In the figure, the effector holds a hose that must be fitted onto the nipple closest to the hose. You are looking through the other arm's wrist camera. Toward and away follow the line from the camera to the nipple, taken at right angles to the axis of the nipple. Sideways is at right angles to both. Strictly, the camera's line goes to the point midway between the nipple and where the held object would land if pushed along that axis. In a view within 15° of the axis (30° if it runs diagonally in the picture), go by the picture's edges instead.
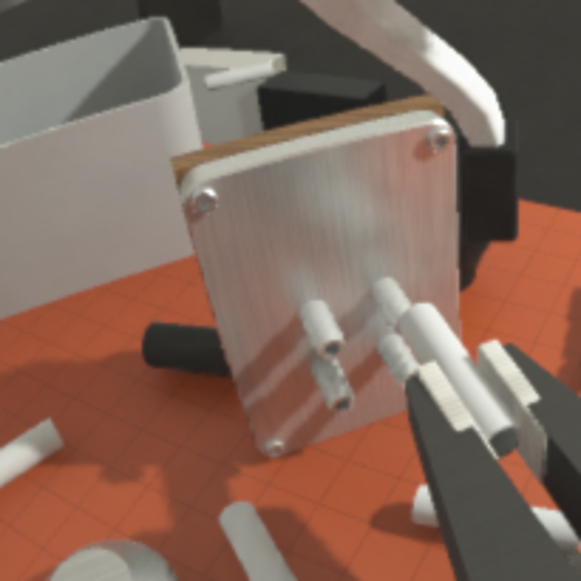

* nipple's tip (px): [406, 325]
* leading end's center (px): [417, 319]
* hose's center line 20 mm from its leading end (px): [448, 364]
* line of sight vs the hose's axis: 44 degrees
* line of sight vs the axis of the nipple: 44 degrees
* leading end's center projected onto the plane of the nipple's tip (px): [415, 316]
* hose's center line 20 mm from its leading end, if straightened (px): [448, 364]
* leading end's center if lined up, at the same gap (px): [408, 328]

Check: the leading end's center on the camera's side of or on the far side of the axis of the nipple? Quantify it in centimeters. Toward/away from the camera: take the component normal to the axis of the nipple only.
camera's side, 0.1 cm

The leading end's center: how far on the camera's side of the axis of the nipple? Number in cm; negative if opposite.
0.1
